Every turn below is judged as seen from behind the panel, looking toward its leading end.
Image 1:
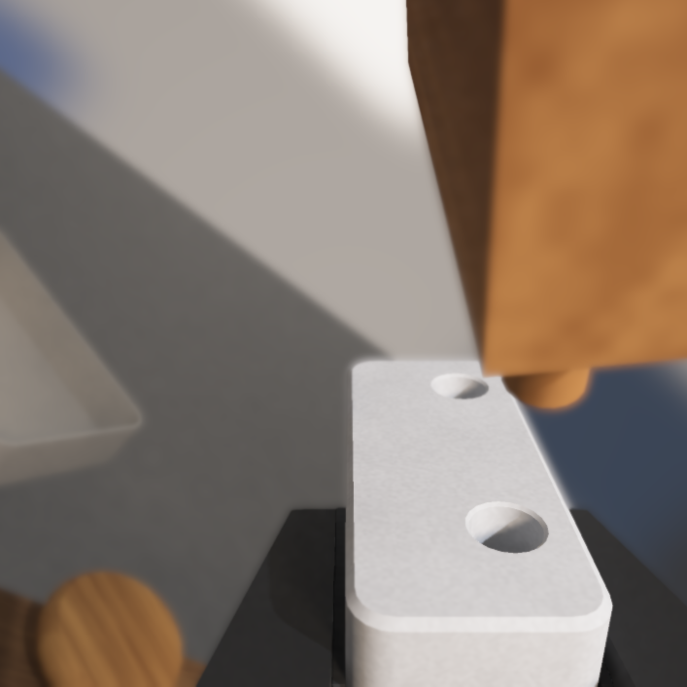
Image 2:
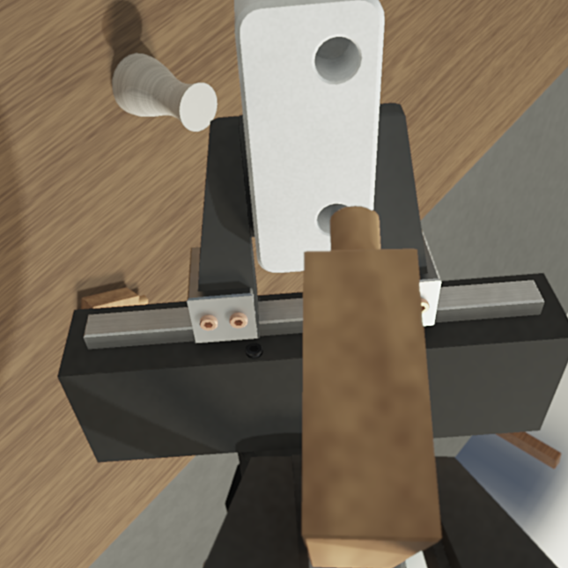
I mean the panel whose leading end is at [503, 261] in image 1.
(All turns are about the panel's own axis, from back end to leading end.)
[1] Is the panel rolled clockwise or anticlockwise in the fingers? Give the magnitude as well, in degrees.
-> 4° anticlockwise
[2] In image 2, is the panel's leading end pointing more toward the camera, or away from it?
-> Away
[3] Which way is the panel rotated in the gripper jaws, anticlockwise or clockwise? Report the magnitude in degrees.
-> 4° anticlockwise
